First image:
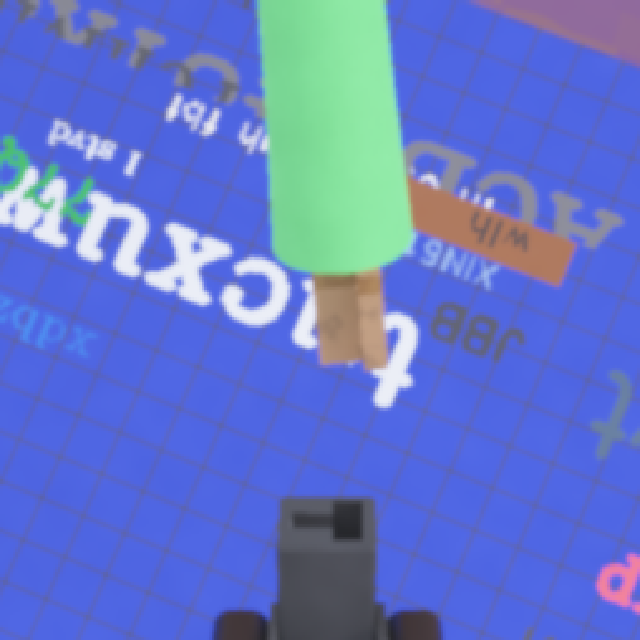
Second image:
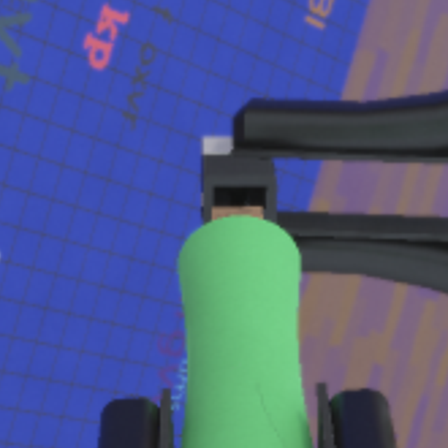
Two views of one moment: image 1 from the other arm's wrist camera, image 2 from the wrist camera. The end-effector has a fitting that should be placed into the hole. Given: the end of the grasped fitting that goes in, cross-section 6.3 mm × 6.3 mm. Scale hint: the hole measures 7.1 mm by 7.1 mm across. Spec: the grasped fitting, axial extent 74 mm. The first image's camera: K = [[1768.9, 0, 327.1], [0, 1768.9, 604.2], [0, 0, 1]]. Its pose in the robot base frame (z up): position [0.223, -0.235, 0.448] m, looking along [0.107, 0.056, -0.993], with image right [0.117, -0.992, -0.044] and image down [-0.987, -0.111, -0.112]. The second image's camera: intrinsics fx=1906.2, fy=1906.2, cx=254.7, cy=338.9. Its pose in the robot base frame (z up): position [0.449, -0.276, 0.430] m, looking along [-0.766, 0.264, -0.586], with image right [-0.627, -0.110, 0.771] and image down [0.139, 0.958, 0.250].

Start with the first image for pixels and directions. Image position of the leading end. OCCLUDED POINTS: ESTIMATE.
(353, 358)

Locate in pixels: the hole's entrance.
(327, 520)

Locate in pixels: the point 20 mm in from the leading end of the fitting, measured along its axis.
(334, 153)

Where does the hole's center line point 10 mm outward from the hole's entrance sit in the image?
(327, 433)

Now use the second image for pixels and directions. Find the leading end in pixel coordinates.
(237, 230)

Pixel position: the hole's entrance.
(239, 212)

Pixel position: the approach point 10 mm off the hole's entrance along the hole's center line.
(242, 232)

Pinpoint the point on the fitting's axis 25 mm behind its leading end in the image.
(240, 308)

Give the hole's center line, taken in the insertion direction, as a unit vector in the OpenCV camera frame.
[-0.04, -0.33, 0.94]

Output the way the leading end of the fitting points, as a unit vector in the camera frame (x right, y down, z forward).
[-0.02, -0.41, 0.91]

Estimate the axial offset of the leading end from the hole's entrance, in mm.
17.6

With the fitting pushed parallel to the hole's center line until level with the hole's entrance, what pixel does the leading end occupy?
(233, 194)

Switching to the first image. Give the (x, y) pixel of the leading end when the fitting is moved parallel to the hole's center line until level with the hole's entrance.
(352, 515)

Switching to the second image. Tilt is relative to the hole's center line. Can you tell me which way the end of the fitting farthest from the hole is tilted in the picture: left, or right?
Left

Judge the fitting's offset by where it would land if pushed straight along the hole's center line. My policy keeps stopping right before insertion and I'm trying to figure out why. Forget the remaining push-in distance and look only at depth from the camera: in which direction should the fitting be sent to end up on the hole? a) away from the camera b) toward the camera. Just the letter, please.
a

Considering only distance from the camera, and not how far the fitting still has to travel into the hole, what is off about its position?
It is too close to the camera

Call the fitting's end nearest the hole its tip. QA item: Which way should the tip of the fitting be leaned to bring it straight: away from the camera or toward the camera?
The tip should be leaned 5° away from the camera.

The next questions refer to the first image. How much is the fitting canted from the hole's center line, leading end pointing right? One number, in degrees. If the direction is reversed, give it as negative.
5

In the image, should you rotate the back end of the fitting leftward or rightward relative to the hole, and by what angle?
Rightward, 5°

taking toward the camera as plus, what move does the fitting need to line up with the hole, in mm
+0.9 mm

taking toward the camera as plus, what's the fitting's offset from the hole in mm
-0.9 mm
